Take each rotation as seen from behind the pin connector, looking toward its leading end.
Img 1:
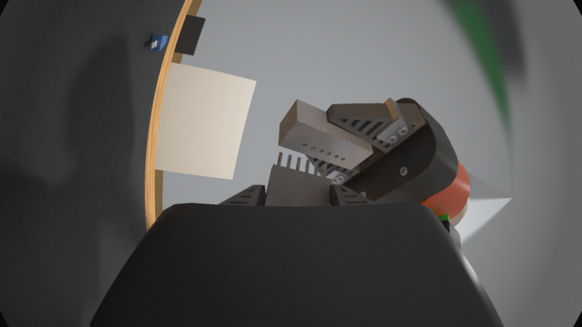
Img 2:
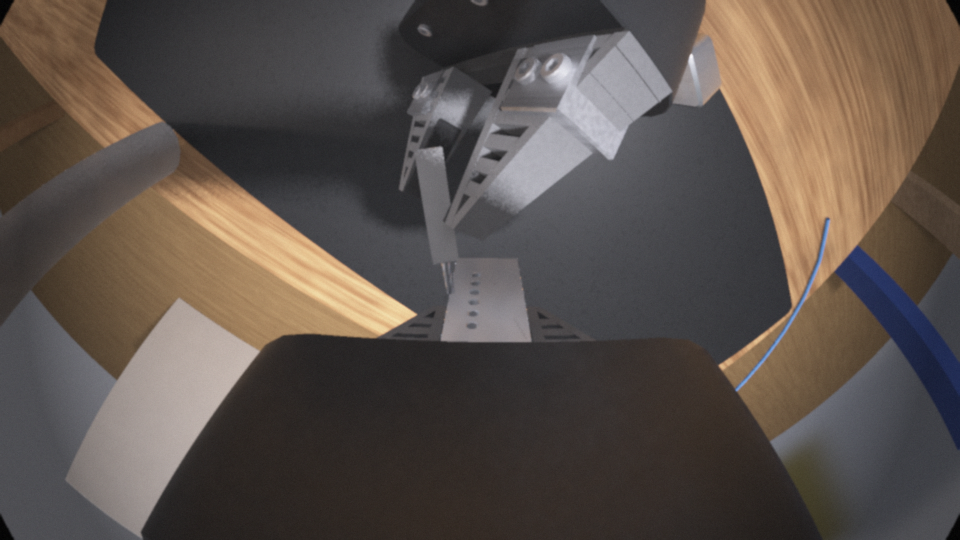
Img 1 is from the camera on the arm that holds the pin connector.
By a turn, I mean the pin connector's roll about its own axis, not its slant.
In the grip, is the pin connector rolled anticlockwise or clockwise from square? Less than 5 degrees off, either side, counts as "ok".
clockwise

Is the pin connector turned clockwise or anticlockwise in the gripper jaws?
clockwise
